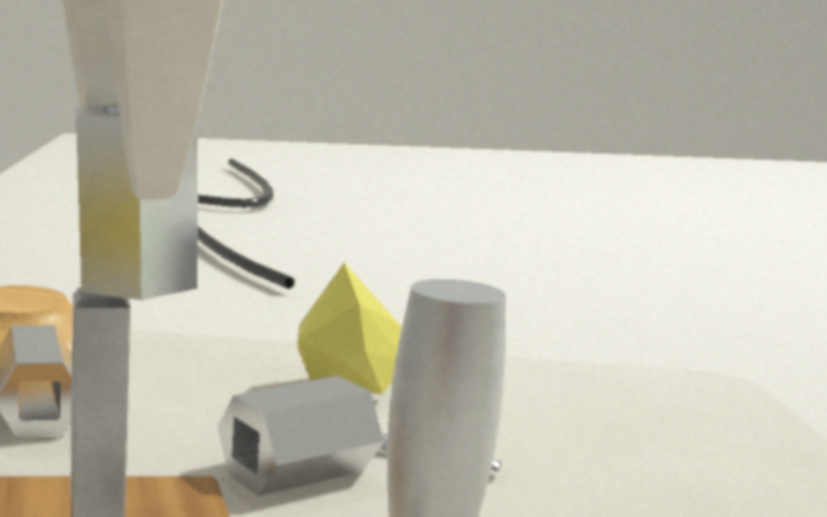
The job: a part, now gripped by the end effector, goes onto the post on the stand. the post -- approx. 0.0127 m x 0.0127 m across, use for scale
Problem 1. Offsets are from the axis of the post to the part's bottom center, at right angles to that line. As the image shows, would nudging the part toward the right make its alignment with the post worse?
Yes

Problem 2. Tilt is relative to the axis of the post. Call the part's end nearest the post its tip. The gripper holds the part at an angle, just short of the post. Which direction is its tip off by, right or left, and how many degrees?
Right, 2.4 degrees

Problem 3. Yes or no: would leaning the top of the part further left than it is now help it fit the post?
no
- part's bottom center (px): (137, 282)
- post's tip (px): (101, 293)
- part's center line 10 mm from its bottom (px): (136, 239)
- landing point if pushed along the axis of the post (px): (136, 294)
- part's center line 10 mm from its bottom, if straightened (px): (138, 239)
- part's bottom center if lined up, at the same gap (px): (101, 281)
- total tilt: 2.4°
